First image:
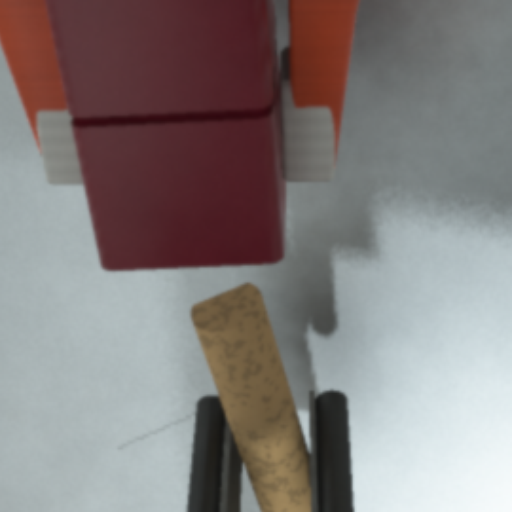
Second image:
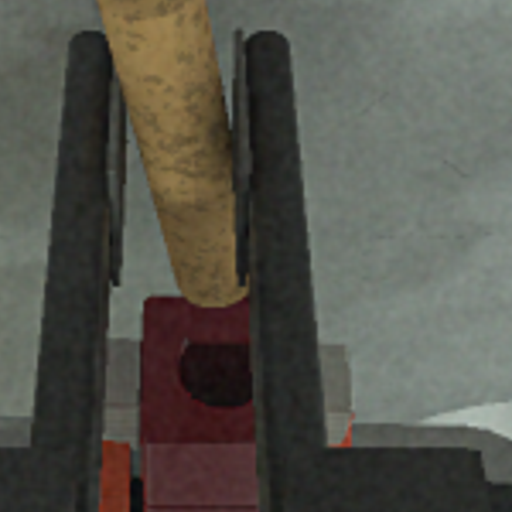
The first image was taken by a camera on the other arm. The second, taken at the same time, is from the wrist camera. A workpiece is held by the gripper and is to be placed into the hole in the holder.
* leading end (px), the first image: (226, 305)
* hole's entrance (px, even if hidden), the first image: (200, 216)
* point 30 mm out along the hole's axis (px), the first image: (222, 379)
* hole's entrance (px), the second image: (224, 365)
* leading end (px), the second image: (216, 271)
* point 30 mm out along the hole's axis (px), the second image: (230, 246)
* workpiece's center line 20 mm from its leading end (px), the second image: (194, 180)
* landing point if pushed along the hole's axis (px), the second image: (213, 342)
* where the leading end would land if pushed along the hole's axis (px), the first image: (213, 200)
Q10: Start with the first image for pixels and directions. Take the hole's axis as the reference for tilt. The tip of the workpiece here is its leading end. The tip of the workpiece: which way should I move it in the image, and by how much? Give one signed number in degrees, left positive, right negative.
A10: -9°
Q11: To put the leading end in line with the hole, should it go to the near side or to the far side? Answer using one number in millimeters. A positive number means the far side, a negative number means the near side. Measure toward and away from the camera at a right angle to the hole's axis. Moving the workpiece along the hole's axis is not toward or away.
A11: -3.3
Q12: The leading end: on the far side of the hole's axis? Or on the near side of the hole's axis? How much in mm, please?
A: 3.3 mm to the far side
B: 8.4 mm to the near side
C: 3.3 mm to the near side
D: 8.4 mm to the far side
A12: A
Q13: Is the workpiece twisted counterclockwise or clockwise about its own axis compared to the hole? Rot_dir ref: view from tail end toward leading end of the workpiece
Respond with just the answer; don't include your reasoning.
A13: clockwise
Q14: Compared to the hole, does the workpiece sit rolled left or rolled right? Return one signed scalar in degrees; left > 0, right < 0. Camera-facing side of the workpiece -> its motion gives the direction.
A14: -21
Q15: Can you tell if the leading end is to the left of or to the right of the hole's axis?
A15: right
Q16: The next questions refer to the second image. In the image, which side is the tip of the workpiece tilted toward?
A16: Right
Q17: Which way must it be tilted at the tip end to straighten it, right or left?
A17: left
